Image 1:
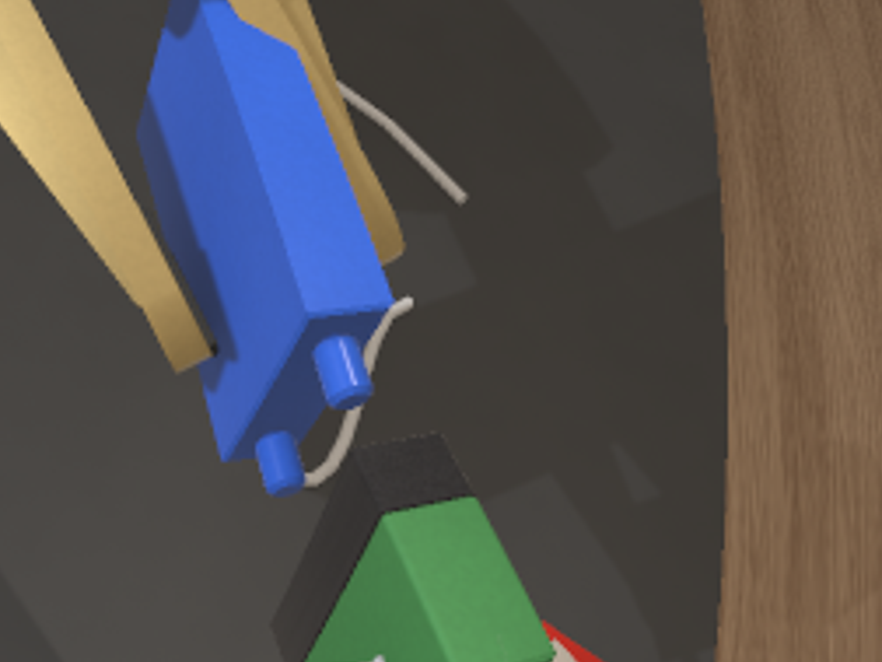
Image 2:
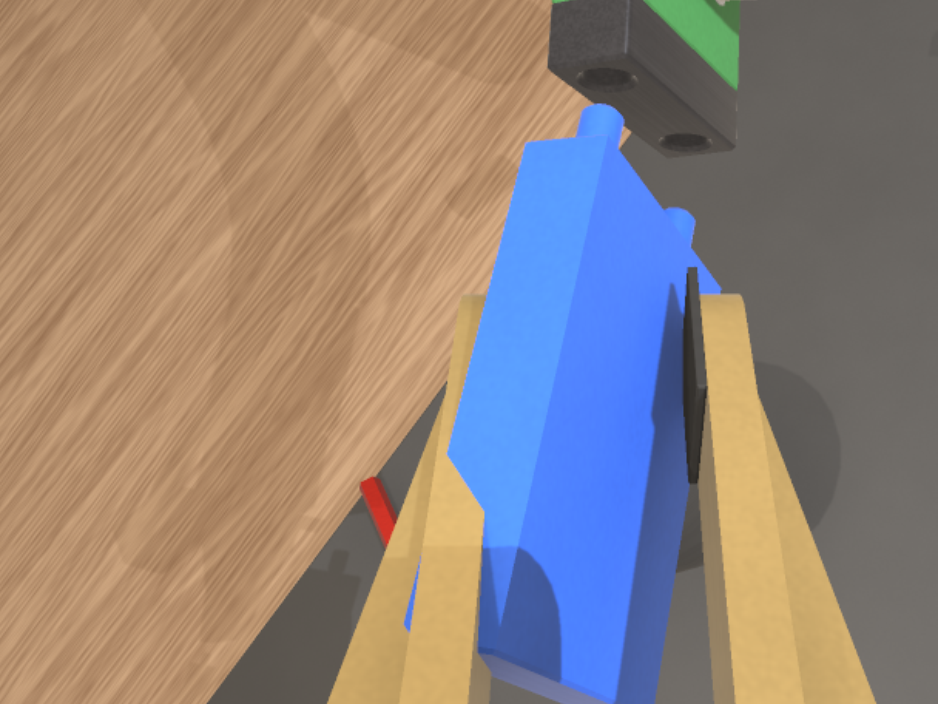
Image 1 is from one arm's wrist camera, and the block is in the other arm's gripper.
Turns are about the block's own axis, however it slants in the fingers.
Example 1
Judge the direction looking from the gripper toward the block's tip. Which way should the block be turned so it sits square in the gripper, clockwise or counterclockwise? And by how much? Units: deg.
clockwise, 25°
